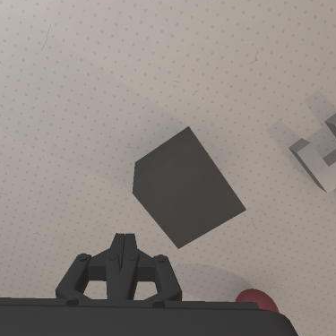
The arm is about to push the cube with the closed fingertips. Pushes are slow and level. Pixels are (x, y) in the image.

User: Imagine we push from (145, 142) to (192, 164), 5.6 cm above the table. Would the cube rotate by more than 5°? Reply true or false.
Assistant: true
